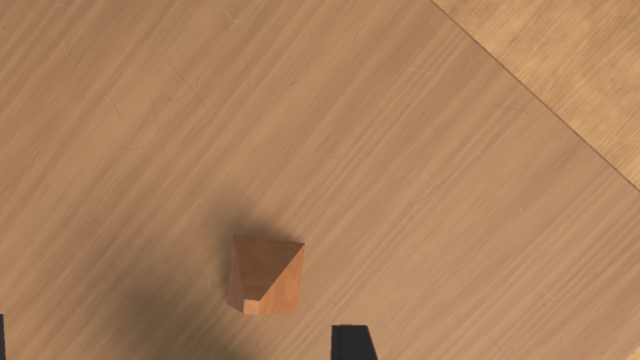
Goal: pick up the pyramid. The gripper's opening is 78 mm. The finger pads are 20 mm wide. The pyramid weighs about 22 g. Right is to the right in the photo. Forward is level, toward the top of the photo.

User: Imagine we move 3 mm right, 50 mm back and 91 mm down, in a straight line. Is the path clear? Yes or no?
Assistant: Yes

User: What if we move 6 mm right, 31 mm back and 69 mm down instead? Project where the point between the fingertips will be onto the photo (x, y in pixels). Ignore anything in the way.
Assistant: [248, 338]

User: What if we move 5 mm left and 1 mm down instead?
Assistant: [150, 356]
